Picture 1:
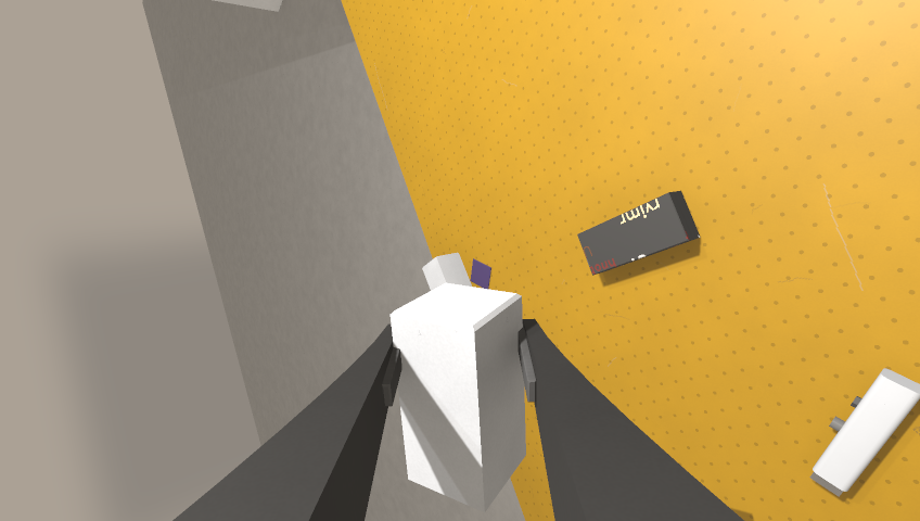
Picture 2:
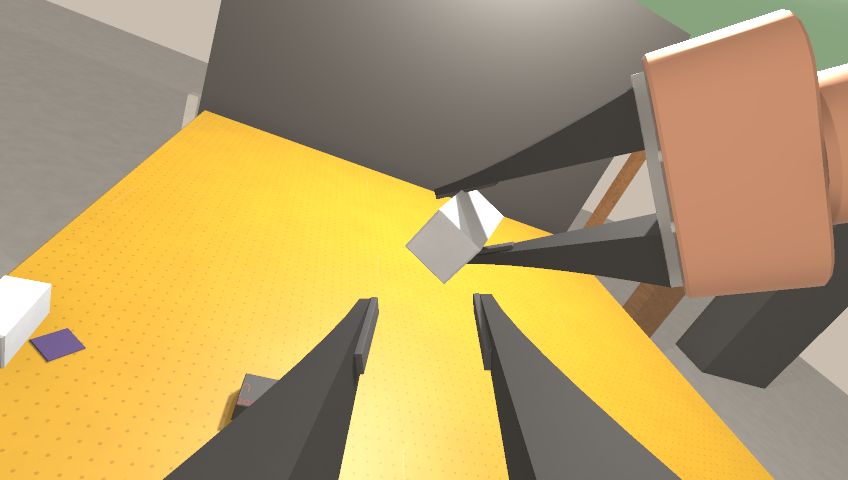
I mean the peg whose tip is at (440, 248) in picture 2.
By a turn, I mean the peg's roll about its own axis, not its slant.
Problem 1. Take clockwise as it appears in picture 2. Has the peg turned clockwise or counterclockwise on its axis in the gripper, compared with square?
Counterclockwise

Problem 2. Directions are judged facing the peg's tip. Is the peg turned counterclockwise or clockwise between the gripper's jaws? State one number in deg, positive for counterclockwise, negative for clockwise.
31

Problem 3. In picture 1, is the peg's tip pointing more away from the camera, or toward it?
Away

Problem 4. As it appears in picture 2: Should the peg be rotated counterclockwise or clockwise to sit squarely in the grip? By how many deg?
31° clockwise

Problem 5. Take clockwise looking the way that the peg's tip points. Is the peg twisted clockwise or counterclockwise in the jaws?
Clockwise
